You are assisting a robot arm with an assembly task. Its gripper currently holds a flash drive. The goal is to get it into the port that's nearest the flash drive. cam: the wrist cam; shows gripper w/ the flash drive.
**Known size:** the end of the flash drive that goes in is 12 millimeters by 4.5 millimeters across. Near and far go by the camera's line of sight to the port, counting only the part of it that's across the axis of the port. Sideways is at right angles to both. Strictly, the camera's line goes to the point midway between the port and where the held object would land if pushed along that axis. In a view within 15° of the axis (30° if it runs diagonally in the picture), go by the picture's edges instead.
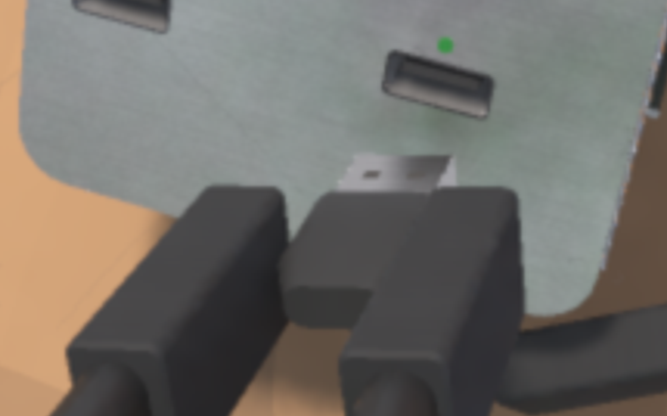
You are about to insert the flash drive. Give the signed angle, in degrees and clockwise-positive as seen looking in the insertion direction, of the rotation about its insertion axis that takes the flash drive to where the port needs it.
+15.6°

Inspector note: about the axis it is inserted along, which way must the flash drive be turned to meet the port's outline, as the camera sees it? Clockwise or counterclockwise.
clockwise

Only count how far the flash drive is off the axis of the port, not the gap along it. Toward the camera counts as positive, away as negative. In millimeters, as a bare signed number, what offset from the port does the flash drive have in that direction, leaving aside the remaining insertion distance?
-8

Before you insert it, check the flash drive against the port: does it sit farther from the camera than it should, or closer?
Farther

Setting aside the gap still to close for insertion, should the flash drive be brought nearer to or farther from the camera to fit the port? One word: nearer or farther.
nearer
